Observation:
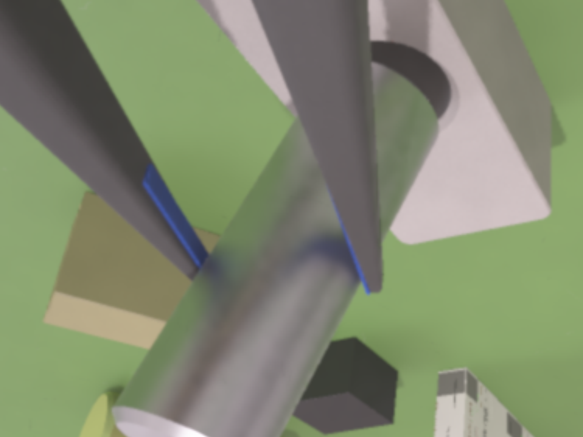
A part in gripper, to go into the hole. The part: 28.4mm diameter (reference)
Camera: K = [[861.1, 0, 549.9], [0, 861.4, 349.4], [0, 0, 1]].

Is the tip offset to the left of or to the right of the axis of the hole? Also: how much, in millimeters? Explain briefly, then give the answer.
Tip at (384, 101), hole at (388, 95)
Gap along the axis ≈ 4.2 mm
Pushed straight in, it lands at (386, 88)
Its miss has a component of 2.8 px to the left
Scale that way ≈ 4.43 px/mm
Offset = 2.8 / 4.43 = 0.6 mm
Final answer: 0.6 mm left
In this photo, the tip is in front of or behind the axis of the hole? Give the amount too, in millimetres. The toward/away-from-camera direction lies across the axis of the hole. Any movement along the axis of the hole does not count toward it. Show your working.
Tip at (384, 101), hole at (388, 95)
Gap along the axis ≈ 4.2 mm
Pushed straight in, it lands at (386, 88)
Its miss has a component of 6.8 px toward the viewer
Scale that way ≈ 3.05 px/mm
Offset = 6.8 / 3.05 = 2.2 mm
Final answer: 2.2 mm in front
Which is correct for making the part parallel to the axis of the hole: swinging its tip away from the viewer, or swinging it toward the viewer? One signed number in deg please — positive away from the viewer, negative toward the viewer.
5
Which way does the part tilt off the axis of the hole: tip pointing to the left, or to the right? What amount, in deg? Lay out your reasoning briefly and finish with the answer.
Tip at (384, 101)
50 mm back along its center line: (282, 278)
If it were straight, that would be at (363, 289)
The difference has a component of 82.2 px to the left
At about 5.1 px/mm, that's 82.2 / 5.1 = 16.1 mm
Its rear end leans asin(16.1 / 50) = 19° that way, so its tip points to the right
Final answer: 19° right
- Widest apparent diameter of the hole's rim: 128 px
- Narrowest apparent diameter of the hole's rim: 88 px
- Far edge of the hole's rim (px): (383, 136)
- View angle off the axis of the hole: 47°
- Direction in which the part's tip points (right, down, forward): [0.33, -0.84, 0.43]
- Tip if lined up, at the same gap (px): (386, 109)
